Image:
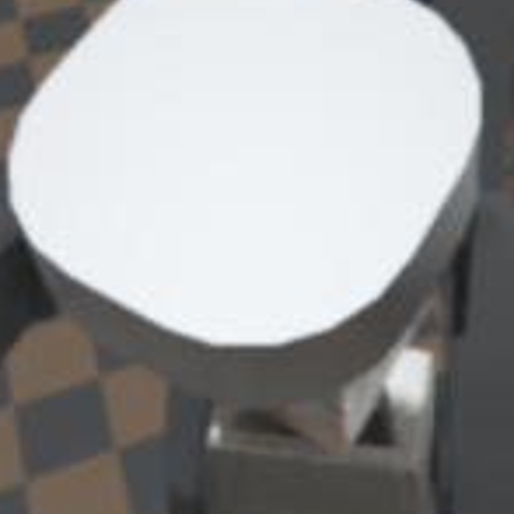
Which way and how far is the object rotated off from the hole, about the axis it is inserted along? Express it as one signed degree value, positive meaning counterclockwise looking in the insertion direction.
-21°

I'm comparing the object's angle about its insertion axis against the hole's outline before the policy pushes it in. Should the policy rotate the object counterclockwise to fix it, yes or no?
Yes.

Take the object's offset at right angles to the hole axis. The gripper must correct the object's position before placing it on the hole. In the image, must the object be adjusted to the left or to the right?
To the right

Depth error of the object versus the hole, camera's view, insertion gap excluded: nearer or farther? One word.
farther

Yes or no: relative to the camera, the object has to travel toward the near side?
Yes
